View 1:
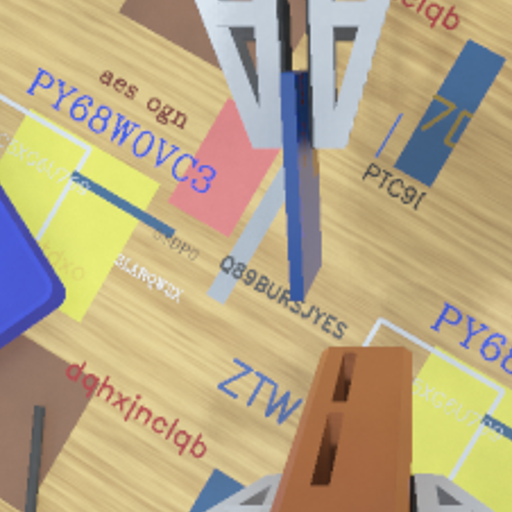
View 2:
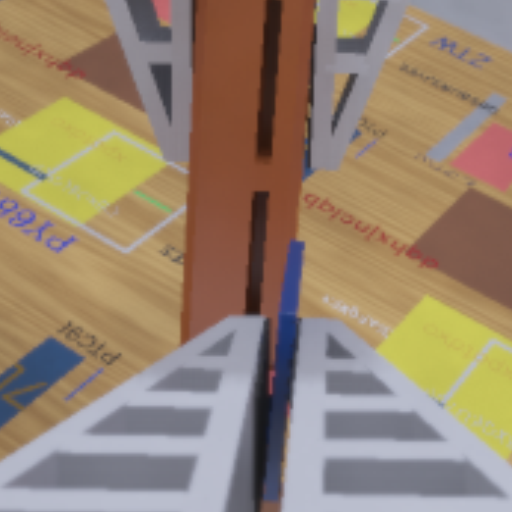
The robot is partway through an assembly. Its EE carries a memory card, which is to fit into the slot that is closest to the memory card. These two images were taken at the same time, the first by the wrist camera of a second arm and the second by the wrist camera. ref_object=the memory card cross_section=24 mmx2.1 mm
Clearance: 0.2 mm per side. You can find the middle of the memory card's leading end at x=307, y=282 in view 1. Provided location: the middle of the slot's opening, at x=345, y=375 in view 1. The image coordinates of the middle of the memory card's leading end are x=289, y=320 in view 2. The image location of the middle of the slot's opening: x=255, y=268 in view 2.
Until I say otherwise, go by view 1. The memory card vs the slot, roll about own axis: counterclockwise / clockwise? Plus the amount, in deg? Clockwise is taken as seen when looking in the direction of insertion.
clockwise, 1°

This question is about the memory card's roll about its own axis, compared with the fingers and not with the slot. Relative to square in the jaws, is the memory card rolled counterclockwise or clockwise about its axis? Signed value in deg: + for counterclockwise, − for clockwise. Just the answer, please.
-4

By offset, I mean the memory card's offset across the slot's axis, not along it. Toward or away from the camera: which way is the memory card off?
Away from the camera

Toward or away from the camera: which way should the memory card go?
Toward the camera
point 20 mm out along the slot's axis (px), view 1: x=342, y=256
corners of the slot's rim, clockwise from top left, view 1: x=343, y=352, x=357, y=352, x=346, y=402, x=331, y=402
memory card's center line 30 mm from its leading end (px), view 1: x=299, y=85
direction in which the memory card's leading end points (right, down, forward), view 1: [0.00, 0.91, 0.41]
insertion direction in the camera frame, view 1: [0.00, 0.91, 0.41]
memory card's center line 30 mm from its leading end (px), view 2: x=279, y=403
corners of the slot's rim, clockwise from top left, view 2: x=252, y=190, x=269, y=192, x=258, y=342, x=242, y=341
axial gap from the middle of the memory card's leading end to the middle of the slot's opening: 15 mm
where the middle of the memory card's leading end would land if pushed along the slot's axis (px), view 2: x=293, y=289
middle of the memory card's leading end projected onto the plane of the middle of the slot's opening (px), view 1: x=311, y=369
